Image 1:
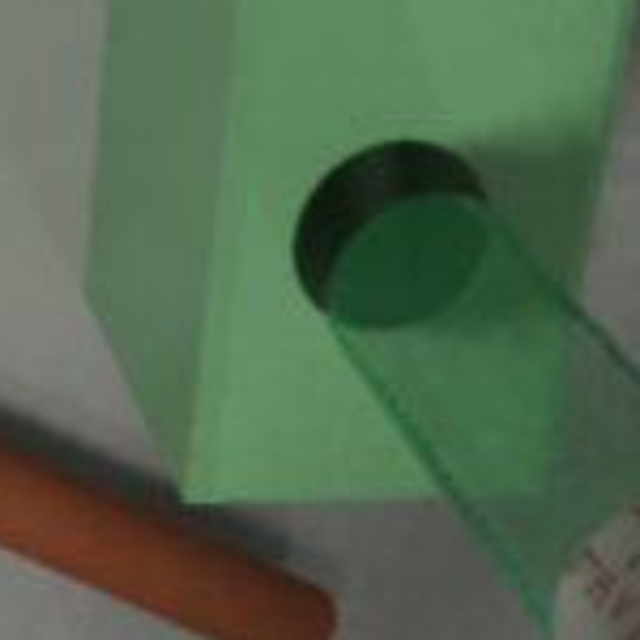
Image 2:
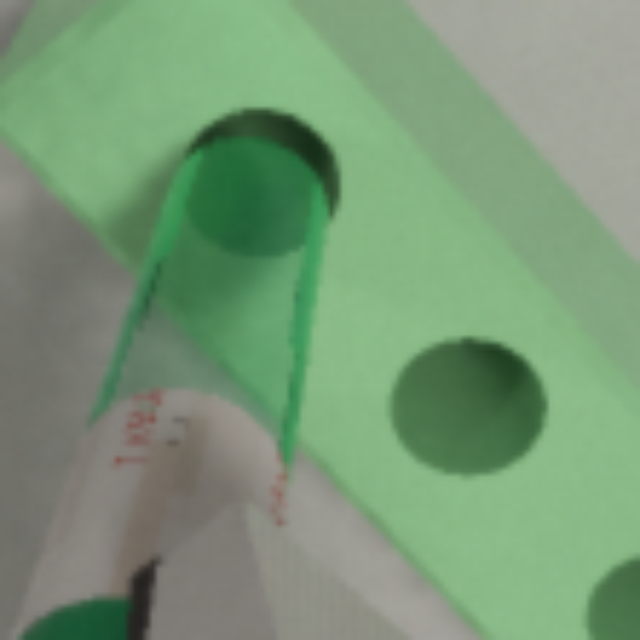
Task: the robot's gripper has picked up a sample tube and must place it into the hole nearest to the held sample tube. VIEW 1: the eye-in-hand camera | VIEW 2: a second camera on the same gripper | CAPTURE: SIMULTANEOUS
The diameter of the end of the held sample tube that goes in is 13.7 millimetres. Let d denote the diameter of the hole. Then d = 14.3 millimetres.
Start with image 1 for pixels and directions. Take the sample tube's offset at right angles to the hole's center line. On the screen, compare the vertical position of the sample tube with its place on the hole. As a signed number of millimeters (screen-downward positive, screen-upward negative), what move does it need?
-0.8 mm

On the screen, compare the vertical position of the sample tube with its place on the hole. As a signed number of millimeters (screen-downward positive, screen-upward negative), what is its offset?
+0.8 mm
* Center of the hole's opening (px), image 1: (391, 237)
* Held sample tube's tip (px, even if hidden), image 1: (418, 283)
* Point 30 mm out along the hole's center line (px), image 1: (522, 402)
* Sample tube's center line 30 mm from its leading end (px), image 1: (569, 468)
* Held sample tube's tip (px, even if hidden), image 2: (247, 208)
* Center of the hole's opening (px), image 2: (259, 184)
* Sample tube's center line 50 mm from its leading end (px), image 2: (174, 510)
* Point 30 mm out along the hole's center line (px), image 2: (236, 329)
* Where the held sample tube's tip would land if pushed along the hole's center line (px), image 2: (252, 178)
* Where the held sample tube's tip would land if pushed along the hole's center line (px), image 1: (391, 247)

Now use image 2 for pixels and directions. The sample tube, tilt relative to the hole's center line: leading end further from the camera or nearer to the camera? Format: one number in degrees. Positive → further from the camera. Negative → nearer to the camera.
0
